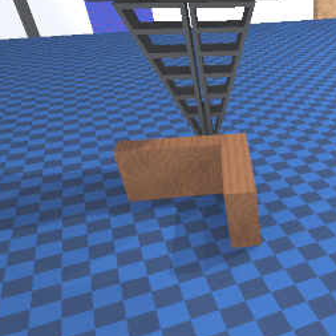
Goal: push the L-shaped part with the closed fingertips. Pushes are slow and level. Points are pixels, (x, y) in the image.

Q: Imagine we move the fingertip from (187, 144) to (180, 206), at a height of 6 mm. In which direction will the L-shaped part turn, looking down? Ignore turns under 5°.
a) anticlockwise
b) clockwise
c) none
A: a
